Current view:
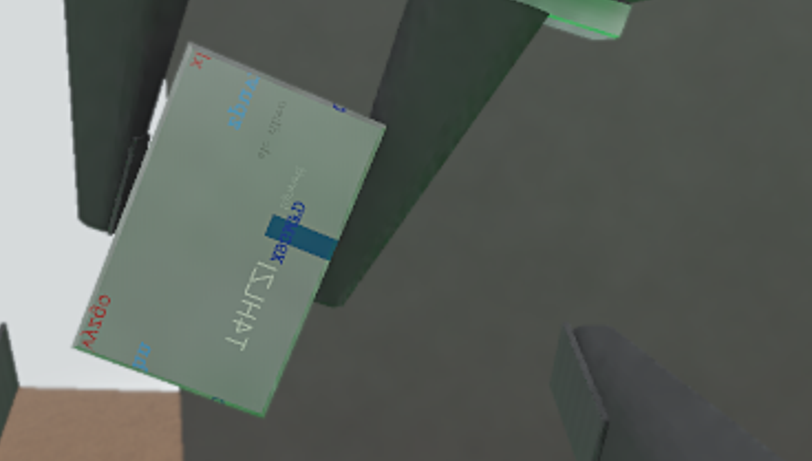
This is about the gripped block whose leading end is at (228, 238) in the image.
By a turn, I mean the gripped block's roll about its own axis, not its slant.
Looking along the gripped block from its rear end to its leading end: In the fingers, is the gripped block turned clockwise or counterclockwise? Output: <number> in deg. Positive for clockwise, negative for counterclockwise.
-5
